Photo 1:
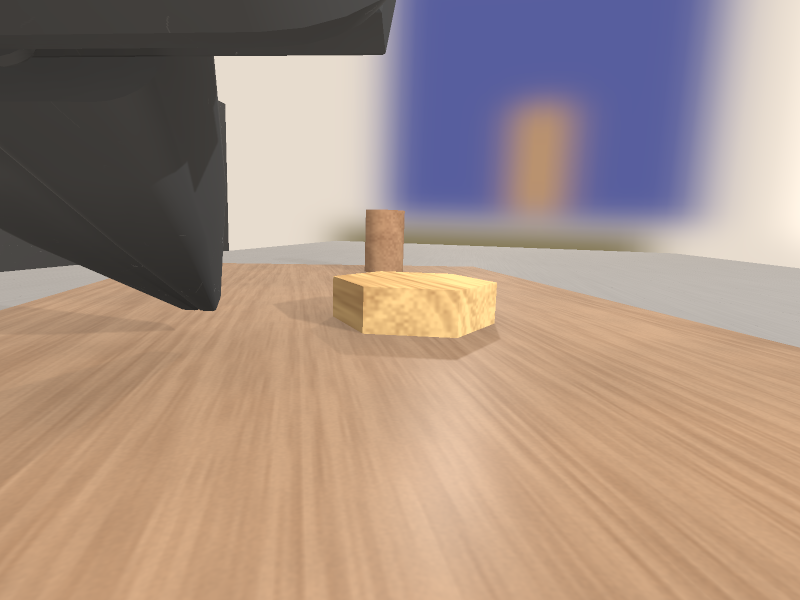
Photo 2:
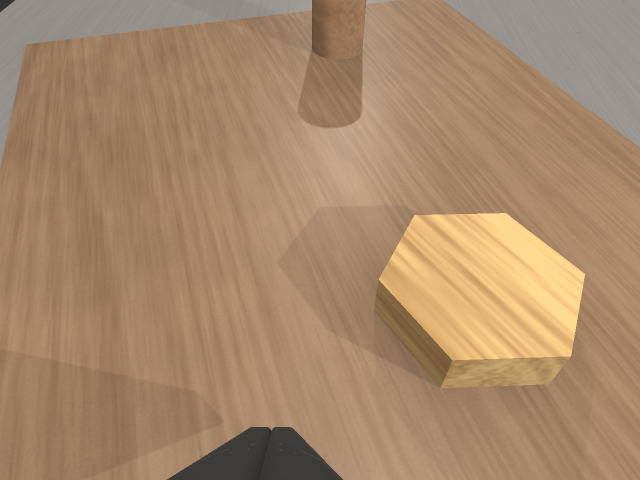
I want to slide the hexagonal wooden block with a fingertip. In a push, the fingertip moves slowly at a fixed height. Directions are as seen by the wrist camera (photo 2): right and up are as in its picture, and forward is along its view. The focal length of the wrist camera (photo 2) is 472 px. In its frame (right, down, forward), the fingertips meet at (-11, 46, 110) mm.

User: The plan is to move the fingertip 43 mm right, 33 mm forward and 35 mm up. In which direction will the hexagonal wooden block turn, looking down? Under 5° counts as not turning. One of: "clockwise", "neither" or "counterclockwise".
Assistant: clockwise
